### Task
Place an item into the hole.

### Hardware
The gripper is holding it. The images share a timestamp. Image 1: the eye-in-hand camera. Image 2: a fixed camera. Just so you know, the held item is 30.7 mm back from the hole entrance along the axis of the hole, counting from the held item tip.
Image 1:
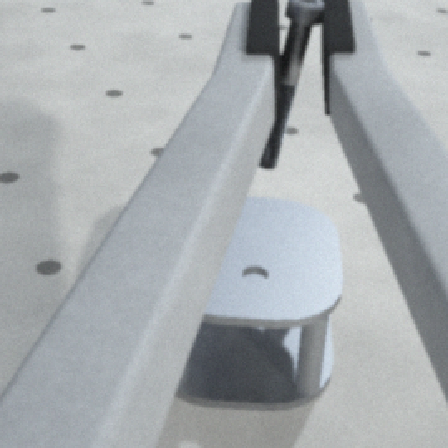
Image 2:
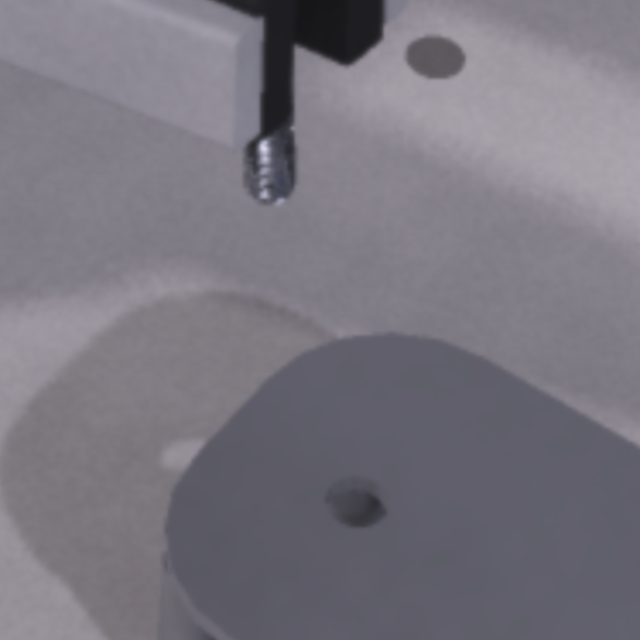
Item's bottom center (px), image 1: [265, 164]
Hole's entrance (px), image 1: [255, 274]
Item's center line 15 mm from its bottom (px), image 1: [285, 87]
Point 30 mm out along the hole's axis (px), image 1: [267, 138]
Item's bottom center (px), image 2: [270, 185]
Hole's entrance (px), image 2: [357, 501]
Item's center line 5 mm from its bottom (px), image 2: [269, 146]
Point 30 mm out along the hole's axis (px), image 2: [389, 261]
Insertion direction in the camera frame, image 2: [-0.05, 0.60, 0.80]
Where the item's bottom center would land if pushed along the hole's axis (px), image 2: [247, 434]
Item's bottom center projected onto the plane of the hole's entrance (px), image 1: [252, 310]
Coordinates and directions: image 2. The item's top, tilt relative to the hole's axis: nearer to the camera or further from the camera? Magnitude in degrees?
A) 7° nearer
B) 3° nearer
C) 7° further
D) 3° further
A
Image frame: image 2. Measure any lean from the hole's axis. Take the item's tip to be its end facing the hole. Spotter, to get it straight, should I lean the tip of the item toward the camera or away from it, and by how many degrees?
Toward the camera, 7°
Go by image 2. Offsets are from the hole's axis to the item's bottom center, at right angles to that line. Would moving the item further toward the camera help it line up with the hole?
Yes
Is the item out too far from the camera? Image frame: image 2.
Yes
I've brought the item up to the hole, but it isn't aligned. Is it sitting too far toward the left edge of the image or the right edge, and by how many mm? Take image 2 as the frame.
The left edge, 9.7 mm
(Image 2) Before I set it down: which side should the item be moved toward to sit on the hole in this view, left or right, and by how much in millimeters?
Right, 9.7 millimeters
